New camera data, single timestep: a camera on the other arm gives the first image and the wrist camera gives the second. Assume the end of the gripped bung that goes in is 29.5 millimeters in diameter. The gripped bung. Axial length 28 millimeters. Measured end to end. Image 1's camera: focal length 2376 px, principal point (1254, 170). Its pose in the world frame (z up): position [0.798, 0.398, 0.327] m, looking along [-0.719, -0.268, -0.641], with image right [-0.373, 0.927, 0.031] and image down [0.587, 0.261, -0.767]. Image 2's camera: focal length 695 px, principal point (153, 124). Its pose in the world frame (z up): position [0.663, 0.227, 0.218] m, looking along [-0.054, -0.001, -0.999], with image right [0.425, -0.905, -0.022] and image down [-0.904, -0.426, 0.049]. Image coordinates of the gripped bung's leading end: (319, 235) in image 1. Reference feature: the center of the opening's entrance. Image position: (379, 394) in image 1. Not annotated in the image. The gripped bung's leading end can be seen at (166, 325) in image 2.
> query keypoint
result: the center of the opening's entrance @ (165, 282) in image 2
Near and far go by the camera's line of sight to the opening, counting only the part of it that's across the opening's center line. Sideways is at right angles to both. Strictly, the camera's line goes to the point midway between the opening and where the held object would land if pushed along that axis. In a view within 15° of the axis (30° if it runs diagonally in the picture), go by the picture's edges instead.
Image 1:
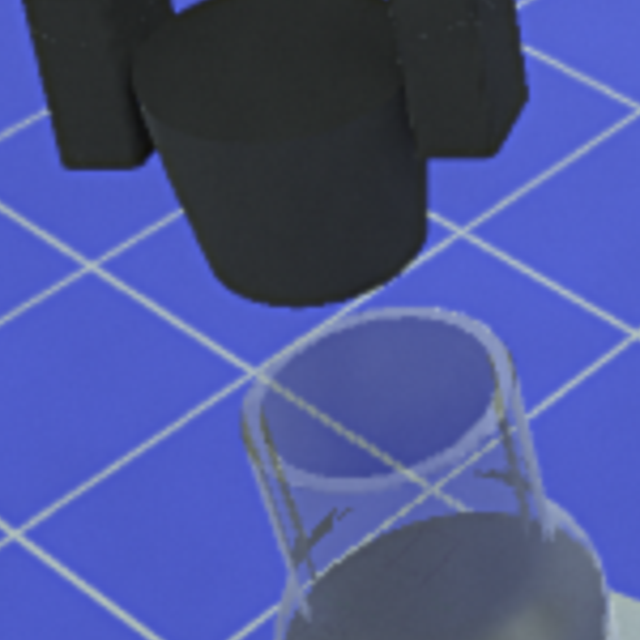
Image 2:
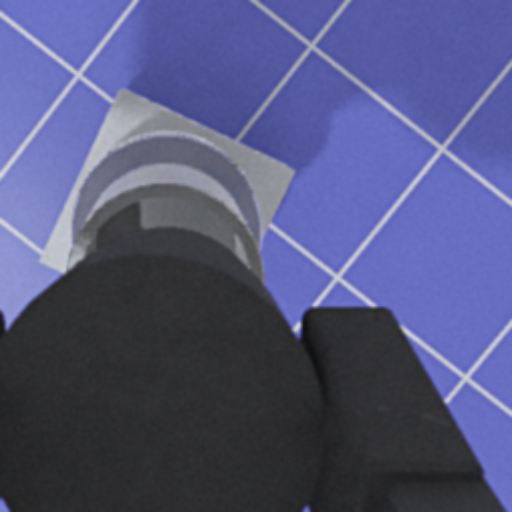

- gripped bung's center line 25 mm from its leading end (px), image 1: (282, 76)
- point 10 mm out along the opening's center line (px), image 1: (363, 340)
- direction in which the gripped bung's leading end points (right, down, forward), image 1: [-0.08, 0.76, 0.65]
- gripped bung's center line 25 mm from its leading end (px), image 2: (152, 411)
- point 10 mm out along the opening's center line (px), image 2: (164, 299)
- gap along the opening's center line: 3.1 cm
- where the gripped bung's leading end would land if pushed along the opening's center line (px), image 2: (167, 266)
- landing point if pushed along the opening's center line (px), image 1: (370, 410)

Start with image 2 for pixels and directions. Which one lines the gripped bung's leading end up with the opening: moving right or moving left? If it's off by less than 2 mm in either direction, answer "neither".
neither

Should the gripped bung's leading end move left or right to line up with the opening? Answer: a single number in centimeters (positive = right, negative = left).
0.0

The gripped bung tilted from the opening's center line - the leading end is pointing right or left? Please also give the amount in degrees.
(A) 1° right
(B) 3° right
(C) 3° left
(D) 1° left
B

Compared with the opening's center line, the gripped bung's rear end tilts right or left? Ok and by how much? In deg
left, 3°

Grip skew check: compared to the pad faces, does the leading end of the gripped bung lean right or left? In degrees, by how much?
right, 4°

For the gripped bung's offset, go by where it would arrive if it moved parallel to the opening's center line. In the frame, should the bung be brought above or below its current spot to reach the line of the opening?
Below

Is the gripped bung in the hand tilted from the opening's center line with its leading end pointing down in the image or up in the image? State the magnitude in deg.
down, 1°

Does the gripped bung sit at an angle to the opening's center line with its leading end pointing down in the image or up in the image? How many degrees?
down, 1°
